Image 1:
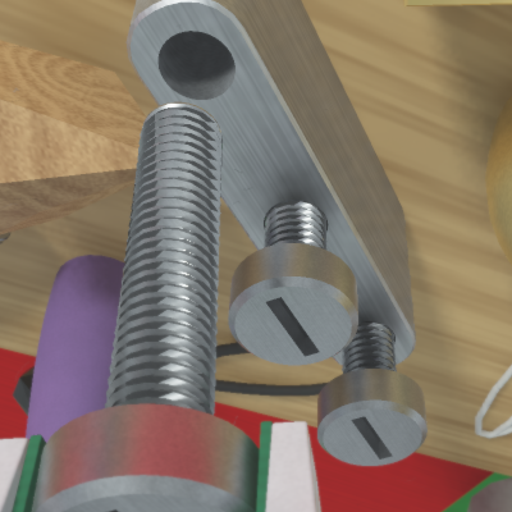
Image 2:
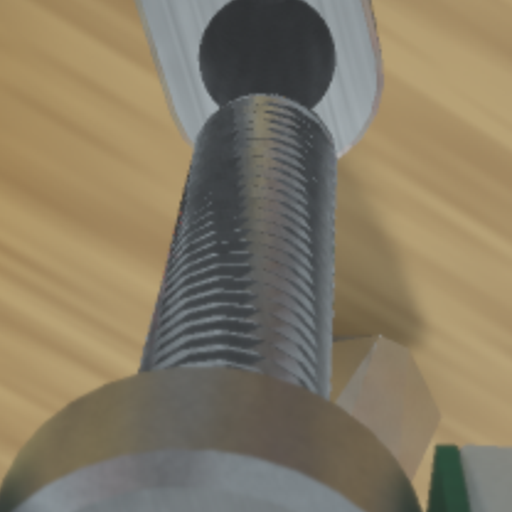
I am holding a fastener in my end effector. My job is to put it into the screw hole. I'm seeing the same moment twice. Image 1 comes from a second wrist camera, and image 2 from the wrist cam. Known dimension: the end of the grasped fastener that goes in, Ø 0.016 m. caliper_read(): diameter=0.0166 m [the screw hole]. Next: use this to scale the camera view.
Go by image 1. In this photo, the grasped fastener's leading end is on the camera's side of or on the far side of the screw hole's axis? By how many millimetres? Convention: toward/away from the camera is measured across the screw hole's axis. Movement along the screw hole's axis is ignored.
2.4 mm to the camera's side
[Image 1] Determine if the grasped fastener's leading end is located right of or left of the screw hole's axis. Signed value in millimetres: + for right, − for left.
-0.8
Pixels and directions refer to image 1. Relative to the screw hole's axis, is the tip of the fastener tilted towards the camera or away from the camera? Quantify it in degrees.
1 degree away
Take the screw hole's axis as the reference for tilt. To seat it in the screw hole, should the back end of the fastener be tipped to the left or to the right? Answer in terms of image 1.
left
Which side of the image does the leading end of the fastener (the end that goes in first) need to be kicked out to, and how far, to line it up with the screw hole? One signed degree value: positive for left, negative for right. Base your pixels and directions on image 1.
-3°
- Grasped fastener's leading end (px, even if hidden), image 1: [182, 135]
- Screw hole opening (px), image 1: [197, 66]
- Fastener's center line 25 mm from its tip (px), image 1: [175, 219]
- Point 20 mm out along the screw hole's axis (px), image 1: [188, 121]
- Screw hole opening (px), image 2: [267, 59]
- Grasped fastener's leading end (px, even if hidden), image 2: [264, 162]
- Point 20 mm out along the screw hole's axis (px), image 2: [267, 114]
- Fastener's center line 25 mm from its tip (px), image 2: [252, 254]
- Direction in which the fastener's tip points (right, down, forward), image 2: [0.06, -0.53, 0.84]
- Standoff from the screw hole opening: 28.2 mm
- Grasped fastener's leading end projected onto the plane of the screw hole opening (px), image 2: [265, 80]
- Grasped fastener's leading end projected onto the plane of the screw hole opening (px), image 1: [195, 56]
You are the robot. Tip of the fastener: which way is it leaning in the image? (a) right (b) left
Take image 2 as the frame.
a
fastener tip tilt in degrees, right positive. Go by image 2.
3
